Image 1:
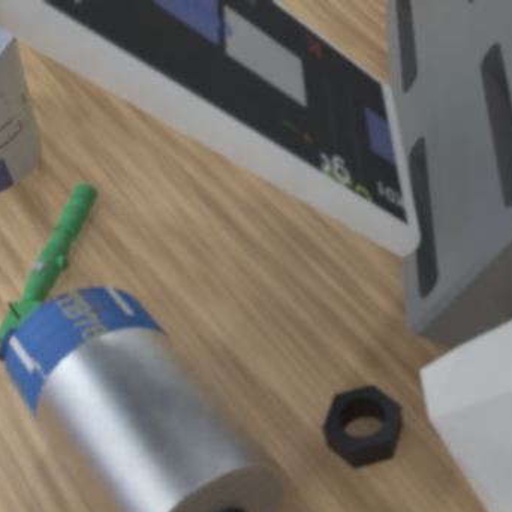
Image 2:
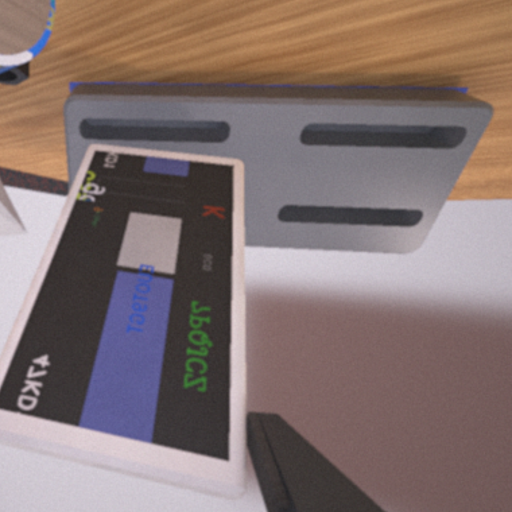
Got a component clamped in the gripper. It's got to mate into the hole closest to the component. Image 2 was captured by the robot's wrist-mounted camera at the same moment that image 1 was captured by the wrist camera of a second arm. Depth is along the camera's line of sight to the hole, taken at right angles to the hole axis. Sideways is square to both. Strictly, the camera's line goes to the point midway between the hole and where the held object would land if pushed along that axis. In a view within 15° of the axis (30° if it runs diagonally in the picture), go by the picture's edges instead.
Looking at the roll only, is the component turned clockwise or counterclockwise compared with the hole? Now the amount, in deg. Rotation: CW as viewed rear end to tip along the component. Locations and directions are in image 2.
clockwise, 1 degree
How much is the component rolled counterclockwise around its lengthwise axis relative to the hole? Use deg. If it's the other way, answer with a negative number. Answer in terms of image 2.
-1
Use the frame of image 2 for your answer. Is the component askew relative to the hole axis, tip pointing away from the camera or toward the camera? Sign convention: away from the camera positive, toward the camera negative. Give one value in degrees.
-13
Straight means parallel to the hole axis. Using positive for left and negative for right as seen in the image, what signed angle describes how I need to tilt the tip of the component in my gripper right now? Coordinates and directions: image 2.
9°
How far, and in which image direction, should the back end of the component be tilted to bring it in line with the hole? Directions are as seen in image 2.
9° to the right
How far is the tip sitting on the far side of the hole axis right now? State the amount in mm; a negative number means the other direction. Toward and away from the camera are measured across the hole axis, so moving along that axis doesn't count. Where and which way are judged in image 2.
6.3
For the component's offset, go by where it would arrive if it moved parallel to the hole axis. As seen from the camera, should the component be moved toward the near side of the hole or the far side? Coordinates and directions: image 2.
near
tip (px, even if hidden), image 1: (397,168)
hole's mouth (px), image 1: (422,212)
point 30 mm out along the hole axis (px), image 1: (316,163)
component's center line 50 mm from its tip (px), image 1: (229,55)
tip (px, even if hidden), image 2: (163,157)
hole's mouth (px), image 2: (153,130)
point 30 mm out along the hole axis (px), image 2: (154,163)
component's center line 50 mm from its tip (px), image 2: (141,266)
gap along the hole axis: 10.8 mm
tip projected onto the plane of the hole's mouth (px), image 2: (162,146)
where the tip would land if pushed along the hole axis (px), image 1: (434,186)
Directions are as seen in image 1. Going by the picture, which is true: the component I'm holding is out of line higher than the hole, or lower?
higher
